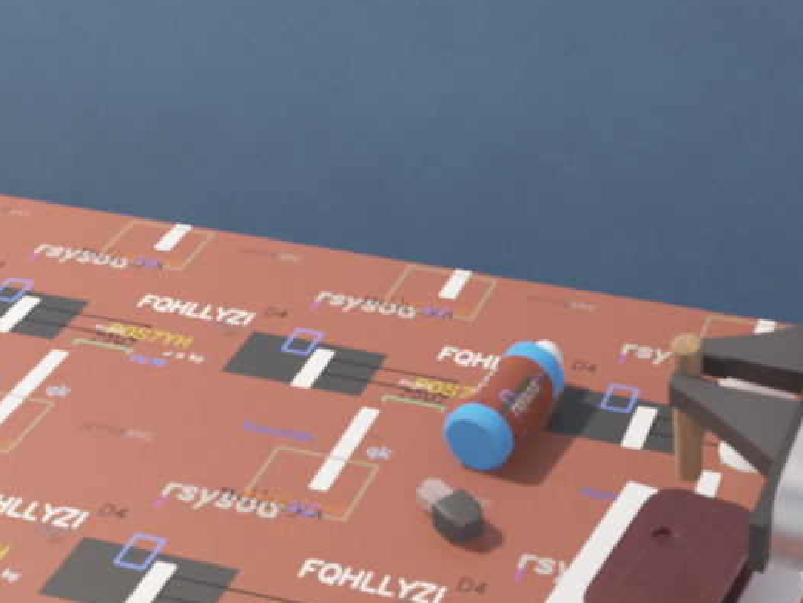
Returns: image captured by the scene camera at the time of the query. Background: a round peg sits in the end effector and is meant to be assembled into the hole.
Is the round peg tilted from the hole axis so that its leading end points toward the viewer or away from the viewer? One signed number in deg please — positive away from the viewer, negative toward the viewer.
10
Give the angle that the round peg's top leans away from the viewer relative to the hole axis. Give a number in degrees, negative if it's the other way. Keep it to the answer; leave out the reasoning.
-10
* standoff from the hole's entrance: 32 mm
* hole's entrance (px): [665, 537]
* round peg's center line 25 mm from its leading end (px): [688, 426]
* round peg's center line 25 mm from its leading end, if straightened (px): [693, 418]
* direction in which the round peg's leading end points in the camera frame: [0.07, 0.63, 0.77]
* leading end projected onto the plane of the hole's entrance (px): [684, 537]
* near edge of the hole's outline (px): [665, 546]
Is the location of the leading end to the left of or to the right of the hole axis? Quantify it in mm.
7 mm right
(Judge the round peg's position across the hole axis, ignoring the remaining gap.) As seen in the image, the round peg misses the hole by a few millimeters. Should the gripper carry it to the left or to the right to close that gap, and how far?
To the left, 7 mm
